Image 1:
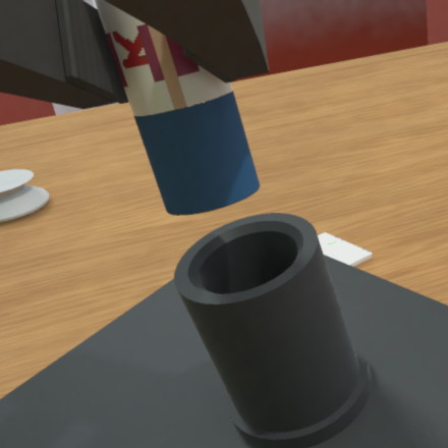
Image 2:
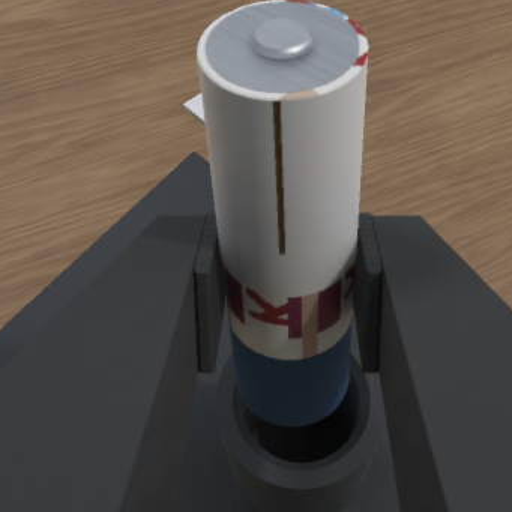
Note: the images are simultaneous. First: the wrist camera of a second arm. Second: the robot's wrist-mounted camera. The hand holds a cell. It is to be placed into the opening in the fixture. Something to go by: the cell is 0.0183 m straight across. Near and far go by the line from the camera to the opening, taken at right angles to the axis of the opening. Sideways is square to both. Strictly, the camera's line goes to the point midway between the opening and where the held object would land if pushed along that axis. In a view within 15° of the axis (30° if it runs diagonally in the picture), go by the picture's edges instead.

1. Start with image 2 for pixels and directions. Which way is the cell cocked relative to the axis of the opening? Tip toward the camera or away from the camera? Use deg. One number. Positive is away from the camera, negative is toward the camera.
-14.1
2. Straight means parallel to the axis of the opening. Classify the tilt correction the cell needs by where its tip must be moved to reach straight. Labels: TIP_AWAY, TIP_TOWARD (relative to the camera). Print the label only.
TIP_AWAY
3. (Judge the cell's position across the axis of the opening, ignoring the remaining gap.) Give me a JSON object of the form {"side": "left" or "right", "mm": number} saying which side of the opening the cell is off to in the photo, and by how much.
{"side": "left", "mm": 2}
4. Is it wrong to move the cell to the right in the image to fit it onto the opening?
No
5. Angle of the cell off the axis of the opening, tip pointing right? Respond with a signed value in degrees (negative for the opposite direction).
1.0
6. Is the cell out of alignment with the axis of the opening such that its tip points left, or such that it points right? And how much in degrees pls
Right, 1.0 degrees
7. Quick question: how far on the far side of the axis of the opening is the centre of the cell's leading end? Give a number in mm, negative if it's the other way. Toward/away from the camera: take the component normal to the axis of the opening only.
0
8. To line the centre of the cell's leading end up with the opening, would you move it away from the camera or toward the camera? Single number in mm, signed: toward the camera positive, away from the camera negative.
0
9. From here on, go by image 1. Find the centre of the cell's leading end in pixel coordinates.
(214, 199)
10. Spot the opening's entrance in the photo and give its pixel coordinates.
(245, 255)
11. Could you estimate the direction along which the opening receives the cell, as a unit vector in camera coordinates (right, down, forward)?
[0.22, 0.78, 0.59]
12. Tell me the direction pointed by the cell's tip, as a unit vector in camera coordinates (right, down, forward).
[0.21, 0.90, 0.38]
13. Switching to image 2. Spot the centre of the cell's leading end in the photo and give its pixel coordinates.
(292, 375)
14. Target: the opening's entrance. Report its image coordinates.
(301, 398)
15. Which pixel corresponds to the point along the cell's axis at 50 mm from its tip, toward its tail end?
(285, 147)
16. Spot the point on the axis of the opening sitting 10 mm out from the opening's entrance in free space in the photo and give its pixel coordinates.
(301, 381)
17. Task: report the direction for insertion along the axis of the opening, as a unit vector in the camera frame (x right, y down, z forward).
[0.00, 0.53, 0.85]
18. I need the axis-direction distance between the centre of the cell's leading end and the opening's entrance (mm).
14 mm
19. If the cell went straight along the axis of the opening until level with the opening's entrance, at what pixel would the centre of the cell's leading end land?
(292, 400)
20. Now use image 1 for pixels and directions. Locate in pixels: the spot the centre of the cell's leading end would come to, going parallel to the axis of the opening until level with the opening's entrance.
(238, 257)
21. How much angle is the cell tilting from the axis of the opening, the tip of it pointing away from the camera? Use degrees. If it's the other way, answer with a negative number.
-13.3
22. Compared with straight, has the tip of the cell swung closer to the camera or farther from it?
closer
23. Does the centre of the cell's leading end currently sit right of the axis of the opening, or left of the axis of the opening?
Left
